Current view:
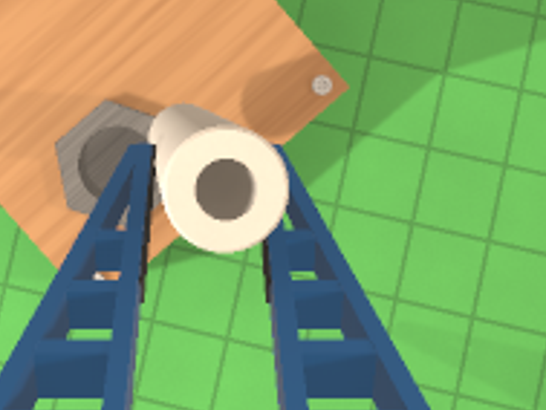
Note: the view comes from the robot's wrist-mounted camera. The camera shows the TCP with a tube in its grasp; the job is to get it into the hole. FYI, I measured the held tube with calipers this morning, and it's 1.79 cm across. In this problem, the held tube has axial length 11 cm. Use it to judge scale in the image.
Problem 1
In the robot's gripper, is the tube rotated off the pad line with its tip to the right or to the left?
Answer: Left
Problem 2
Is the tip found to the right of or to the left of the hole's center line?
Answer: Right
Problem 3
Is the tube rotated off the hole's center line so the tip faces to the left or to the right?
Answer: Left
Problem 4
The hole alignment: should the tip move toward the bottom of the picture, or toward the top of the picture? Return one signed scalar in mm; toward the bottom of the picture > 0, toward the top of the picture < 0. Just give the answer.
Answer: 8
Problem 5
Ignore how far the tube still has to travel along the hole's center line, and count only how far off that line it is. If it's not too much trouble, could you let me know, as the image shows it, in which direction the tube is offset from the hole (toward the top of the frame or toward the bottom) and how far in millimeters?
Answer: Toward the top of the frame, 8 mm
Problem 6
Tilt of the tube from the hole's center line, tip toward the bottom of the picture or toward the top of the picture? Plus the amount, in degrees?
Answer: 0°
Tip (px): (184, 138)
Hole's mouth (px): (117, 165)
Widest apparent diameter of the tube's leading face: 70 px
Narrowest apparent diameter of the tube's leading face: 69 px
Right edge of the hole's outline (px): (156, 164)
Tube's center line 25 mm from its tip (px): (189, 145)
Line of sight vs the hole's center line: 7°
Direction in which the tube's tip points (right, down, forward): [-0.08, -0.02, 1.00]
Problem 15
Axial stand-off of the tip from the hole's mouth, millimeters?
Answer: Can't tell exactly when looking along the axis: roughly 6 to 33 mm. A side view would settle it.
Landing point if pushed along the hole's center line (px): (183, 135)
